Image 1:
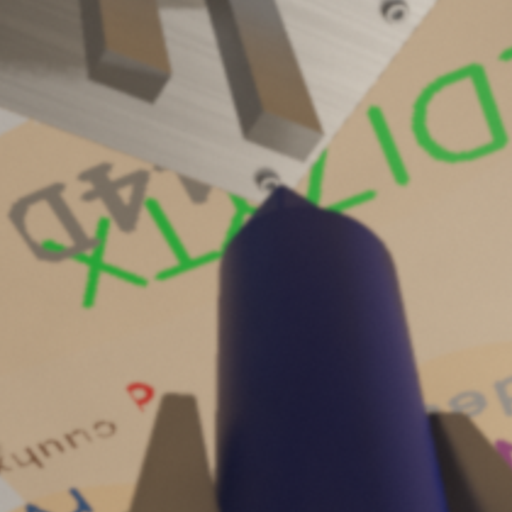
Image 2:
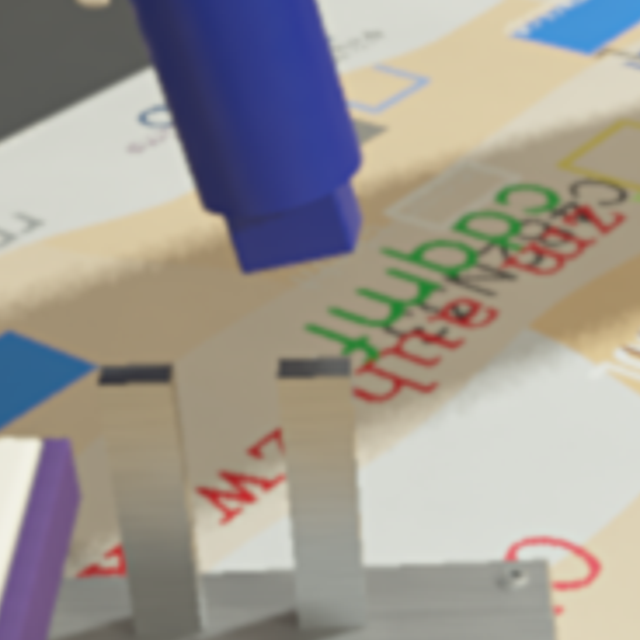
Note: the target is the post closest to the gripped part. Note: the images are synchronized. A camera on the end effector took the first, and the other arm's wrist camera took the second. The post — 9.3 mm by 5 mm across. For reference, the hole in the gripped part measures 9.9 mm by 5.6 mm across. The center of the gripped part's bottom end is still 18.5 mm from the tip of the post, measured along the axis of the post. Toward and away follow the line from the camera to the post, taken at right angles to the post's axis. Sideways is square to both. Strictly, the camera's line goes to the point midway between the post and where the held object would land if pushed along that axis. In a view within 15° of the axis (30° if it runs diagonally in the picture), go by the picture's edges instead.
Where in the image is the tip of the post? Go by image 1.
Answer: (284, 137)
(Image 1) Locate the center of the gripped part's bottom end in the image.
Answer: (303, 240)
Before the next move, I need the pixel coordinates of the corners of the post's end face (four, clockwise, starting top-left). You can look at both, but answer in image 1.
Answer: (263, 110), (325, 135), (303, 163), (243, 139)
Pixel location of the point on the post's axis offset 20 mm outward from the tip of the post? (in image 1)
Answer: (316, 235)
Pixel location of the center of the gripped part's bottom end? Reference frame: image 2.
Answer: (303, 247)
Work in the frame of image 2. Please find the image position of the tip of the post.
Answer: (314, 367)
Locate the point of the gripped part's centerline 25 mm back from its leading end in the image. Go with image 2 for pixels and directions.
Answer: (240, 52)
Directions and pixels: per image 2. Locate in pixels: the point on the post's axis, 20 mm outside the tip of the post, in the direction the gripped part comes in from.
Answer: (303, 228)
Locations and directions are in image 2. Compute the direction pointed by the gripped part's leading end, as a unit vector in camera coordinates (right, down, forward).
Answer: [0.24, 0.82, 0.52]
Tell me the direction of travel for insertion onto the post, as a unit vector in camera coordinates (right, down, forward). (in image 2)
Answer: [0.02, 0.81, 0.59]
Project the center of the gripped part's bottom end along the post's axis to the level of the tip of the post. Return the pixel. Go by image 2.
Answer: (313, 376)
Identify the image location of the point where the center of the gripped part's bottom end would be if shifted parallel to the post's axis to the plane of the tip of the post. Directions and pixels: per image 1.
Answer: (275, 149)
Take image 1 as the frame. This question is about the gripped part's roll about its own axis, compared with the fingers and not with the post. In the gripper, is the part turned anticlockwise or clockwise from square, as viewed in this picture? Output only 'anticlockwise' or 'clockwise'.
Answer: clockwise
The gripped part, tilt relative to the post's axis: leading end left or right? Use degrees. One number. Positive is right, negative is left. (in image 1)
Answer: 6
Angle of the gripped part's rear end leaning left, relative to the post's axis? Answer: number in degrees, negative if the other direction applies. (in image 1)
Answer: 6
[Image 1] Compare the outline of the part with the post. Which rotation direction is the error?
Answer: Clockwise
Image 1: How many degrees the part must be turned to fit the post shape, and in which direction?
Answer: 6° counterclockwise
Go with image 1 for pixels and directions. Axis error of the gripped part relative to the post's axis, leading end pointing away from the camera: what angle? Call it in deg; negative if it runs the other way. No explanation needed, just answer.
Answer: 12
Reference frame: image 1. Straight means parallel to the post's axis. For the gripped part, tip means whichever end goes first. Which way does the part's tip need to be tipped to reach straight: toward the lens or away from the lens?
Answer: Toward the lens, by 12°.
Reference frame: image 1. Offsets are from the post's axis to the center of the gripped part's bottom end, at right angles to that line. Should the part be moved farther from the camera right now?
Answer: No
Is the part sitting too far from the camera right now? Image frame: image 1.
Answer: Yes
